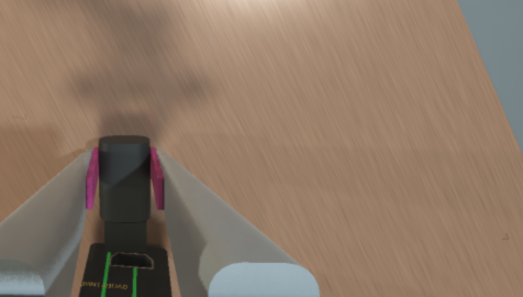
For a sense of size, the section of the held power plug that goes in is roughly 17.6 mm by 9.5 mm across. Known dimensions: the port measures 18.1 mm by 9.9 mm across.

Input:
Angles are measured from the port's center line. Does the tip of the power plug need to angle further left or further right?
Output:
Further left

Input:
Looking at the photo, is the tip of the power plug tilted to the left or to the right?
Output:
To the right.

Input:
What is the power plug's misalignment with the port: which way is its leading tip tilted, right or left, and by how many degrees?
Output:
Right, 2.6 degrees

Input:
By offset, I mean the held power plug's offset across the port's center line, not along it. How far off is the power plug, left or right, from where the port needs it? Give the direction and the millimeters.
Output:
3 mm left

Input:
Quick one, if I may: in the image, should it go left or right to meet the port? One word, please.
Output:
right

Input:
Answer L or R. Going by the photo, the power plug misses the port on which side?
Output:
L

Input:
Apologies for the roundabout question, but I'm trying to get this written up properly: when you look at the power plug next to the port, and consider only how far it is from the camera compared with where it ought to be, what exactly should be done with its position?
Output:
Move it farther from the camera
